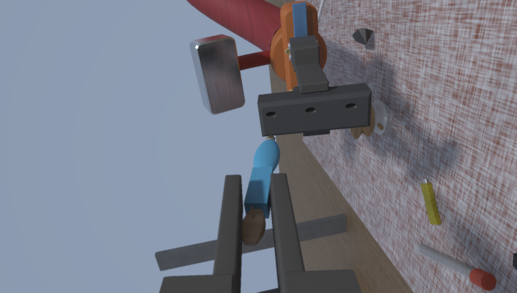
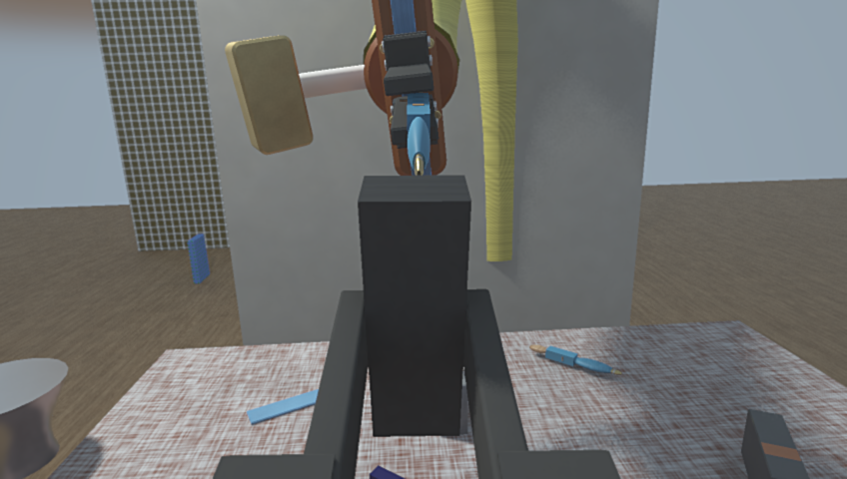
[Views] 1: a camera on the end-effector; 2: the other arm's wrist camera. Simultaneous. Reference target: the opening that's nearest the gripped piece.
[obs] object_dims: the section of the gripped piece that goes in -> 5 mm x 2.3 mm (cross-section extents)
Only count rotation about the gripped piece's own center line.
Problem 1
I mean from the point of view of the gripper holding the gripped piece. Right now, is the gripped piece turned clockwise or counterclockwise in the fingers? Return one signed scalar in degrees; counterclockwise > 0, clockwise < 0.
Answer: +6
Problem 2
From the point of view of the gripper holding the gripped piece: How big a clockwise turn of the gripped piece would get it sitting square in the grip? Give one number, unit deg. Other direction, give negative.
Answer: +6
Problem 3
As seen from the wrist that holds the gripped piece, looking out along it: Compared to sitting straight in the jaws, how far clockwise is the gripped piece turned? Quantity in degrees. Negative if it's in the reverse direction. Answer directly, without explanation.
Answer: -6
